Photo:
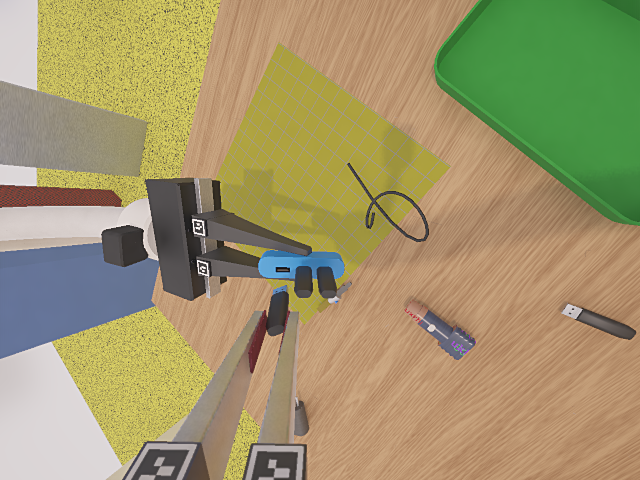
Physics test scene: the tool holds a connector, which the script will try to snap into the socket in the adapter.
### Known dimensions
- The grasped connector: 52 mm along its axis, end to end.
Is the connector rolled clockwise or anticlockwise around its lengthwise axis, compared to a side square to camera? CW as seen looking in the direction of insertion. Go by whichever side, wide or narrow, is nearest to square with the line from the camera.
anticlockwise
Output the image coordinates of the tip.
(280, 289)
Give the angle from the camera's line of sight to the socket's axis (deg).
26°
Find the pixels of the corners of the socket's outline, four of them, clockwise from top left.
(275, 266), (290, 267), (290, 272), (275, 272)
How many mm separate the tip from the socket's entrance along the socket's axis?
17.0 mm
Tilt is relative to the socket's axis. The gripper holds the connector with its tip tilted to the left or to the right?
The tip is tilted to the left.
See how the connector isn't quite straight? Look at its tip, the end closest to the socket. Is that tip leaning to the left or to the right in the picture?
Left
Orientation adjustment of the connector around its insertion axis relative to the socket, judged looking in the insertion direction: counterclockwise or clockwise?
clockwise
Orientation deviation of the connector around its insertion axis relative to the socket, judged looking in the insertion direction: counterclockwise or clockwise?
counterclockwise
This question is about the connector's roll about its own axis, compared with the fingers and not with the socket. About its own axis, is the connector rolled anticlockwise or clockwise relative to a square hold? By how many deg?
anticlockwise, 21°
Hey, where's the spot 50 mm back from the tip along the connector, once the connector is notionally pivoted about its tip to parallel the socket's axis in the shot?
(273, 330)
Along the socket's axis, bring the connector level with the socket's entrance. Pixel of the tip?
(282, 279)
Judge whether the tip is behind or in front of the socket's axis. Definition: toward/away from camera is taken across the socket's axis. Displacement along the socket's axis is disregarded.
behind
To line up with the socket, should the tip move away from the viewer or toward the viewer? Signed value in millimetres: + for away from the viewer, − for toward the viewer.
-9.4
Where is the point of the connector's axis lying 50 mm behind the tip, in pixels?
(276, 328)
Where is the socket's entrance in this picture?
(282, 269)
